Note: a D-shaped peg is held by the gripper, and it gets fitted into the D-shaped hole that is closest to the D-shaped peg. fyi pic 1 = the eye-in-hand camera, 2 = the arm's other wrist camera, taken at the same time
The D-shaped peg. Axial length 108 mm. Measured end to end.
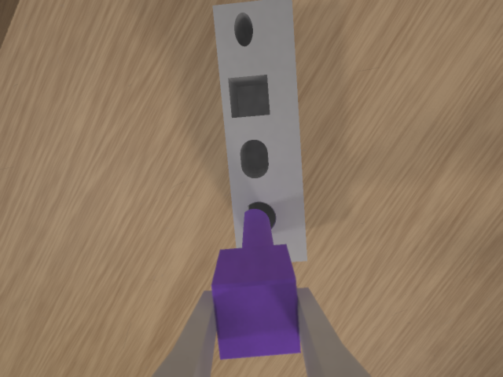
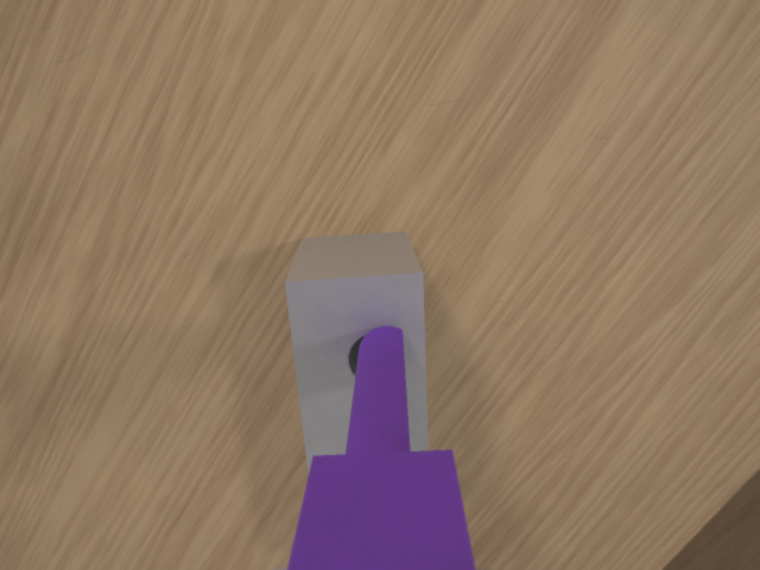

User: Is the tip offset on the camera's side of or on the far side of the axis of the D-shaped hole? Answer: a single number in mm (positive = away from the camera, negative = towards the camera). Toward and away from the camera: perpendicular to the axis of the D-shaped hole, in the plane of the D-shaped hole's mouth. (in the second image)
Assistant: -3

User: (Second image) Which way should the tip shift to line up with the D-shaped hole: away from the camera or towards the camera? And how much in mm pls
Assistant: 3 mm away
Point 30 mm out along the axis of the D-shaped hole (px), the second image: [382, 406]
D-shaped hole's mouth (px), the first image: [259, 217]
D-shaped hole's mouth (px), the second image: [378, 360]
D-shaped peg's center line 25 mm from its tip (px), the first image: [254, 237]

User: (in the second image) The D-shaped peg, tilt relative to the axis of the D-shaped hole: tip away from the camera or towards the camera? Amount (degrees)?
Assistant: 1 degree away
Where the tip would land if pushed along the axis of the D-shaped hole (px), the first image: [254, 223]
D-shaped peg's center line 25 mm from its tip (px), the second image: [387, 388]
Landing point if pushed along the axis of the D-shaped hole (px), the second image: [387, 350]

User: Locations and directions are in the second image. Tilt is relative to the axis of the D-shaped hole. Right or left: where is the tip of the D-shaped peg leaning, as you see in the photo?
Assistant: right
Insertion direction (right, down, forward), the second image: [-0.06, -0.32, 0.95]
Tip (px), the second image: [387, 352]

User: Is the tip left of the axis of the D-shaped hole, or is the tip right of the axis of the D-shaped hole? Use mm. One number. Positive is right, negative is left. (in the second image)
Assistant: +4
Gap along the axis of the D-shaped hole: 1 mm
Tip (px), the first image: [254, 223]

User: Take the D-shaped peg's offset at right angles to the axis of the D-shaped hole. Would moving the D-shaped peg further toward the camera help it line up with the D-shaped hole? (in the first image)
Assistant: Yes

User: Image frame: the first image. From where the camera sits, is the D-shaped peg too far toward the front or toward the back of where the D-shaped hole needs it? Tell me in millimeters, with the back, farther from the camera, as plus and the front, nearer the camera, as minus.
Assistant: +4 mm

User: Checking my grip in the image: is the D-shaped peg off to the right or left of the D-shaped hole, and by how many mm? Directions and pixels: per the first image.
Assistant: Left, 2 mm

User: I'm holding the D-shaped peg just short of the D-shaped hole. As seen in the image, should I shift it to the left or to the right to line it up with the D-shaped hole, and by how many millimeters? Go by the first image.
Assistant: To the right, 2 mm

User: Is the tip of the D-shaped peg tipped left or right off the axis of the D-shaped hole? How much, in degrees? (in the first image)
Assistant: 4 degrees left
